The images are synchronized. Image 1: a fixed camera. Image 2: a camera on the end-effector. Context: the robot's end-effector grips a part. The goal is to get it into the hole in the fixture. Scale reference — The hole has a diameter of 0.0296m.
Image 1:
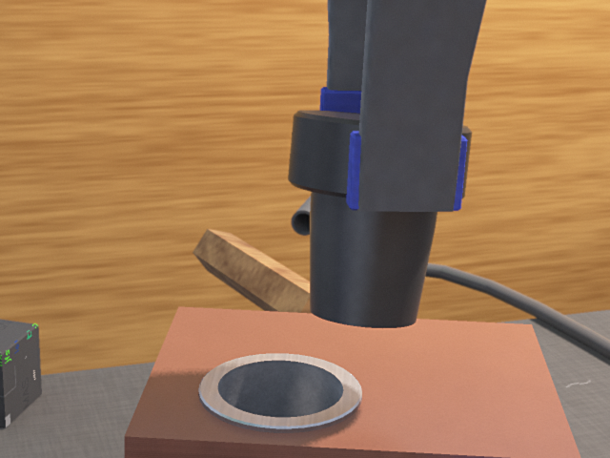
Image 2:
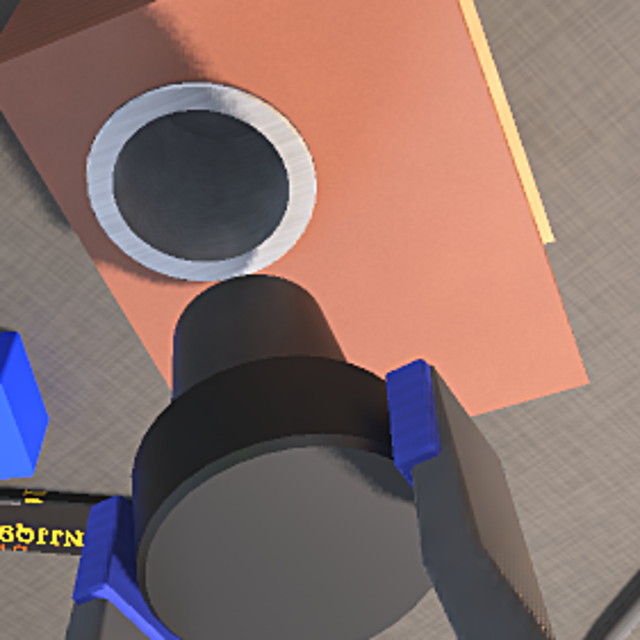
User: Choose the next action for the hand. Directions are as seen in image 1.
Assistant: Swing the part's back end 3 degrees left and 10 degrees closer to the camera, pivoting on its tip. Move the part 18.4 mm left and 1.5 mm closer to the camera. Then guide it straight in.
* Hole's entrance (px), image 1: (280, 387)
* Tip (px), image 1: (362, 314)
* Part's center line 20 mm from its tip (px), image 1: (371, 229)
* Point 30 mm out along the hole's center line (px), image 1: (284, 267)
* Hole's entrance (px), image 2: (200, 189)
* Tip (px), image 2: (250, 338)
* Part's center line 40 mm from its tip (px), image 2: (292, 530)
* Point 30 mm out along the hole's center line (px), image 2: (184, 298)
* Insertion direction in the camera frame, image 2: [0.03, -0.53, 0.85]
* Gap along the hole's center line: 18.7 mm
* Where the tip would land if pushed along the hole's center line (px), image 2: (254, 269)
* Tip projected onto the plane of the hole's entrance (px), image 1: (358, 387)
